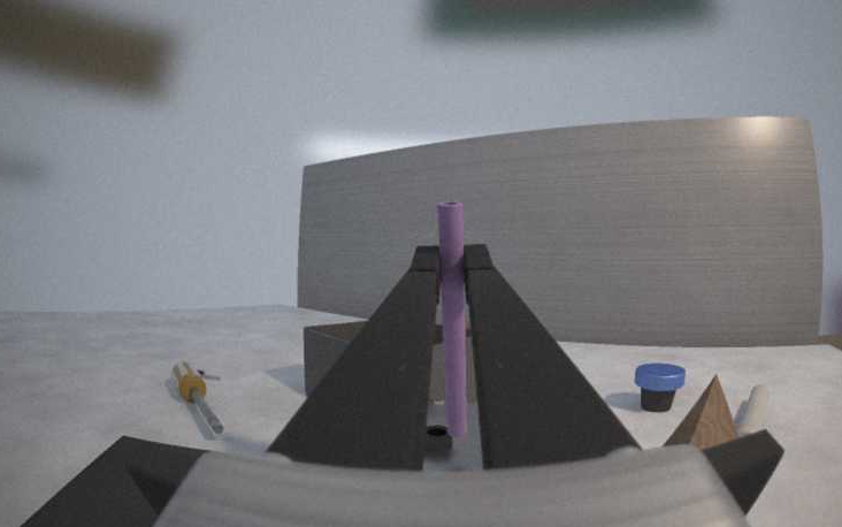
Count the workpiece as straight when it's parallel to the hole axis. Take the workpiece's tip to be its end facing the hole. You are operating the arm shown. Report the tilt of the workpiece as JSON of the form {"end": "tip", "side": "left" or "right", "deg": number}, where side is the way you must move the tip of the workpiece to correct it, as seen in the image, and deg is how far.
{"end": "tip", "side": "left", "deg": 3}
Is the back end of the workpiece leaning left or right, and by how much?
Left, 3°
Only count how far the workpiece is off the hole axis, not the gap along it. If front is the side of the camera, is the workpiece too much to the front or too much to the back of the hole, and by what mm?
Too much to the front, 6.7 mm.
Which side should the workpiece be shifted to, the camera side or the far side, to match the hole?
The far side, 6.7 mm.
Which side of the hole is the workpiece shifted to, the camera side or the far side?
The camera side, 6.7 mm.
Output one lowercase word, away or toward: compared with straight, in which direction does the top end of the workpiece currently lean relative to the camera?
toward
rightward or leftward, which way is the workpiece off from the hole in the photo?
rightward
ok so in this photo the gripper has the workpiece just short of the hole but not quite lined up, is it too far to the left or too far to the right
too far to the right
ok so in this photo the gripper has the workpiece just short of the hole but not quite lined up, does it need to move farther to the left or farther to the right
farther to the left
